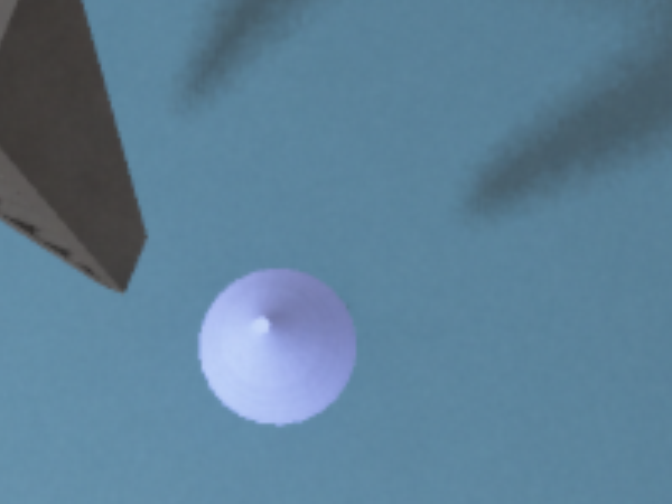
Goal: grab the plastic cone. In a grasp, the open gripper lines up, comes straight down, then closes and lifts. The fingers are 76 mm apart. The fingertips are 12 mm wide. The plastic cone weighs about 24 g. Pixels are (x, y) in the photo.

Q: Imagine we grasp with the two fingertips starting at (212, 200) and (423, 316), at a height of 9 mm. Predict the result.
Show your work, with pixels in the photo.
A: Way in: clear.
Between the pads: nothing. They close 4 mm to the side of it.
Answer: The fingers miss it, and close on air.
